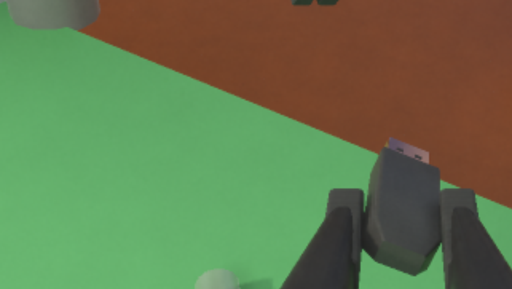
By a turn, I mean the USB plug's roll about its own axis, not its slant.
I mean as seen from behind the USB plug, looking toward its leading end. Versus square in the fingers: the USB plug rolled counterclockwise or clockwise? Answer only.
clockwise

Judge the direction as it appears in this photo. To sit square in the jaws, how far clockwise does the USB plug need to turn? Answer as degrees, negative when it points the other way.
-23
